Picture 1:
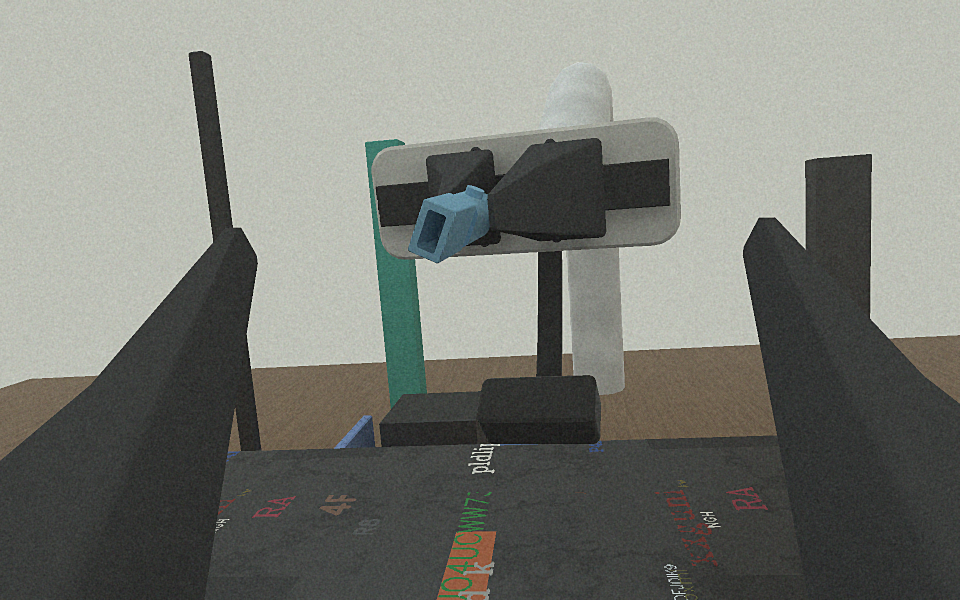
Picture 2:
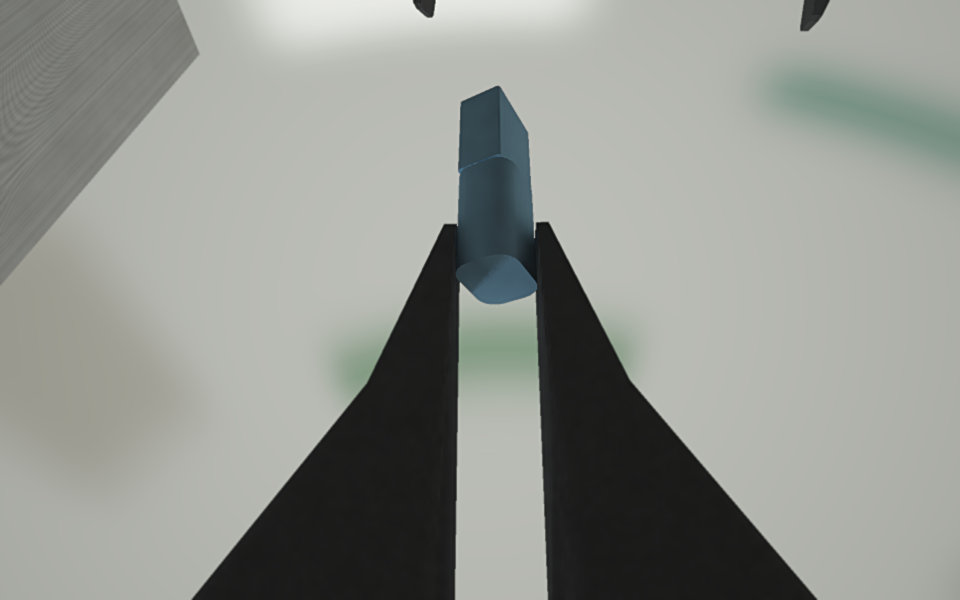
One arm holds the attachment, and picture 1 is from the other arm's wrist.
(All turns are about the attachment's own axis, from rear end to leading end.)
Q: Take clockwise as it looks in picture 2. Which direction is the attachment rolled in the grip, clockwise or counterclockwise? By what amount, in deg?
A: counterclockwise, 26°
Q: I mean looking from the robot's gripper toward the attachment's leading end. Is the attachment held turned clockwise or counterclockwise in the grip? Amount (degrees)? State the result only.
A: counterclockwise, 26°
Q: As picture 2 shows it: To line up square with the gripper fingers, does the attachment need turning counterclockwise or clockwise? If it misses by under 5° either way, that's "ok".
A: clockwise
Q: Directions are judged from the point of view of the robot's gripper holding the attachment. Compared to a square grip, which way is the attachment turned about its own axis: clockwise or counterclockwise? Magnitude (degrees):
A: counterclockwise, 26°
